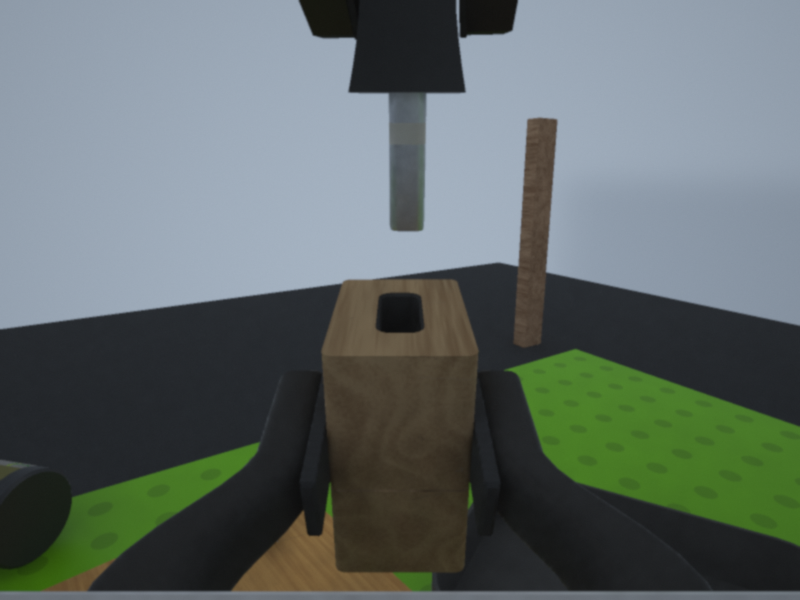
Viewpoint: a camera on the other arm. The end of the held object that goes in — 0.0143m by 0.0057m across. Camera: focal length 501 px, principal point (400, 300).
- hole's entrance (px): (399, 310)
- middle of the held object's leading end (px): (408, 221)
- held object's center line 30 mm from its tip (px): (409, 28)
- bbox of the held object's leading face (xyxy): [390, 213, 423, 231]
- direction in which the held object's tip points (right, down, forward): [0.00, 0.93, 0.37]
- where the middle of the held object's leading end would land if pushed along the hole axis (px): (407, 278)
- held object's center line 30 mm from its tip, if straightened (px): (409, 28)
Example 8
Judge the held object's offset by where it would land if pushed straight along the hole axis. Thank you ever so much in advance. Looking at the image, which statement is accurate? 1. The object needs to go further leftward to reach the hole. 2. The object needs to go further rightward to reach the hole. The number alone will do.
1
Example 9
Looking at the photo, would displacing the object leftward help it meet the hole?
Yes
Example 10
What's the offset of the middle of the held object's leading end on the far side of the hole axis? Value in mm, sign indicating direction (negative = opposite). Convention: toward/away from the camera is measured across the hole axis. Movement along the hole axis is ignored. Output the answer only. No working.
15
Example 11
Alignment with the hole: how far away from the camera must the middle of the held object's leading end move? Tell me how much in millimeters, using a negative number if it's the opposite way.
-15
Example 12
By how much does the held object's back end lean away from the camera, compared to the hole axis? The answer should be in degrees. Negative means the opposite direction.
0
